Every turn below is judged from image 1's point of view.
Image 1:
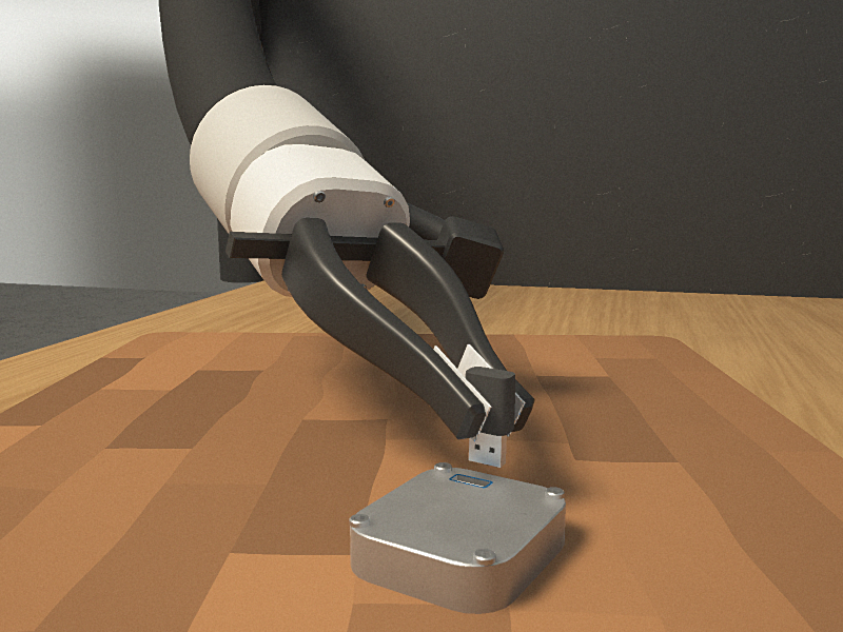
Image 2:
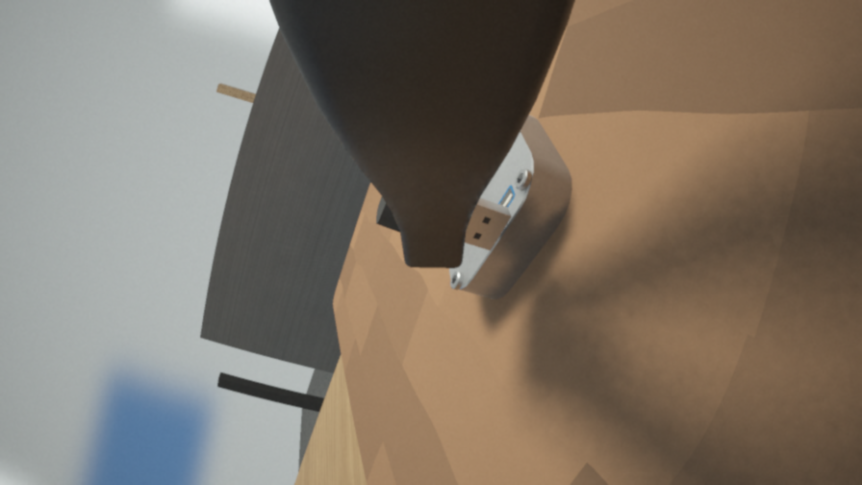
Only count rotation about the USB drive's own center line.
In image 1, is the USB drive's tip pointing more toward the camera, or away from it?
Away

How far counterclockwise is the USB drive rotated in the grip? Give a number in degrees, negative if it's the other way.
25
